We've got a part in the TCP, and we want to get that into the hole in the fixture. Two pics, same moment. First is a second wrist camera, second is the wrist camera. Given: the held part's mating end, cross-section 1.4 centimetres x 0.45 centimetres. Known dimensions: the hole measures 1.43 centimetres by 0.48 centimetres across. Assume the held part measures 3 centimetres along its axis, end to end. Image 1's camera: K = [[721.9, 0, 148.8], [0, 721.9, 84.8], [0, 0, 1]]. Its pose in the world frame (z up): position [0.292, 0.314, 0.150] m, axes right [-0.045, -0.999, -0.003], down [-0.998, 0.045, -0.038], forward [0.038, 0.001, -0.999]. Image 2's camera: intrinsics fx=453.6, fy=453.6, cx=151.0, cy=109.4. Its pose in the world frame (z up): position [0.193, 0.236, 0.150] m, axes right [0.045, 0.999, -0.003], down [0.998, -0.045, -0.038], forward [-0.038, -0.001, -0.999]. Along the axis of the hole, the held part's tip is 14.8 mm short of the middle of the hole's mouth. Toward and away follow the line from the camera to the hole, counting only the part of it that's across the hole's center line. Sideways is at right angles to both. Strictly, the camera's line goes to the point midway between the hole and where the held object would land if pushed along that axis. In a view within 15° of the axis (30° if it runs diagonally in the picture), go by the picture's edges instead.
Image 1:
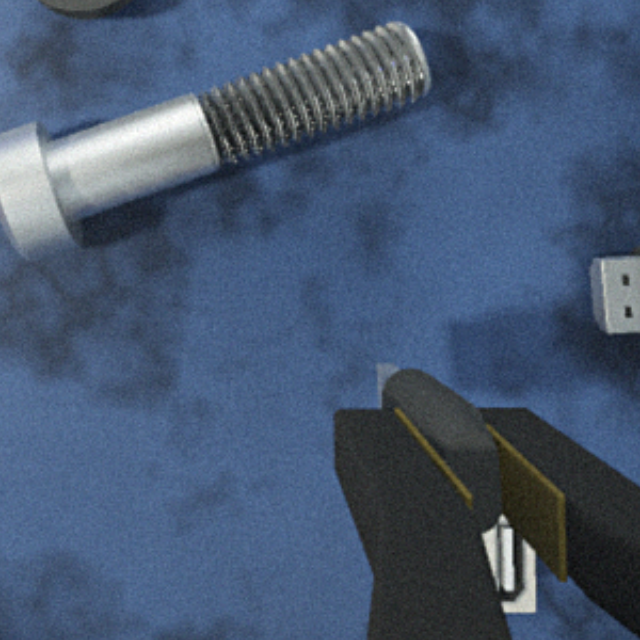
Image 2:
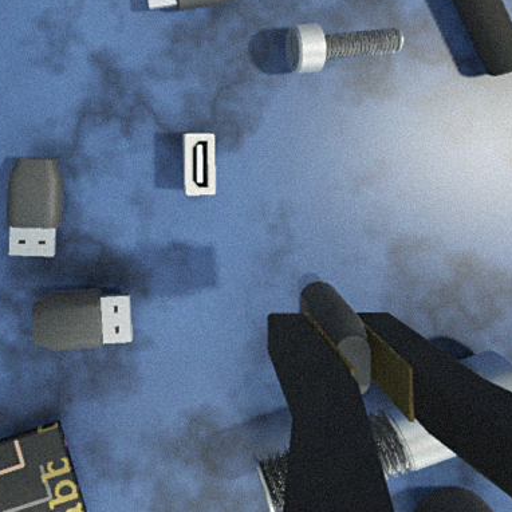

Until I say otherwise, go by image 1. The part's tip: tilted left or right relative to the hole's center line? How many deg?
Left, 4 degrees
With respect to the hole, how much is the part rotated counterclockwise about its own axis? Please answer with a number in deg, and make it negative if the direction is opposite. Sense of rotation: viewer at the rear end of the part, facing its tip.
0
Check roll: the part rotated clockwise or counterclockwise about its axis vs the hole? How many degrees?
0 degrees
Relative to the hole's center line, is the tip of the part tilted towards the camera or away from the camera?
Away
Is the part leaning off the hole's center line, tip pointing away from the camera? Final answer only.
Yes
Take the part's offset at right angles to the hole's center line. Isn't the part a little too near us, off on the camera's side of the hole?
Yes
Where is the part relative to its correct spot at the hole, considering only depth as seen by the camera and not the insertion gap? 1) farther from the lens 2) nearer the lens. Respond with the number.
2
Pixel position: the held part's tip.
(391, 406)
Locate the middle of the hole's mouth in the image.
(510, 562)
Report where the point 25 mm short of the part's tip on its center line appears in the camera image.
(456, 466)
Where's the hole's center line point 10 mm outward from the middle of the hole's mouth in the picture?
(539, 598)
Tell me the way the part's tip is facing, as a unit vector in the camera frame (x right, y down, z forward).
[-0.02, 0.12, 0.99]
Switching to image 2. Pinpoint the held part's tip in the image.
(306, 297)
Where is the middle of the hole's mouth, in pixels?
(200, 164)
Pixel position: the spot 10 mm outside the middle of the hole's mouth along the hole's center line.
(203, 167)
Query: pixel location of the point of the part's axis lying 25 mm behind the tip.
(343, 352)
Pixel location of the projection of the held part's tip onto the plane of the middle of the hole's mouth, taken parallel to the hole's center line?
(289, 279)
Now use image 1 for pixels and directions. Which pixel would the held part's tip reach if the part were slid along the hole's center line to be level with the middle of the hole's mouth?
(365, 374)
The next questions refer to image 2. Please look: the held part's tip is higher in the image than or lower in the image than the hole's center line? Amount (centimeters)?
Lower, 3.4 cm
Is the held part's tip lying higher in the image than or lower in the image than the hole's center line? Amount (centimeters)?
Lower, 3.4 cm
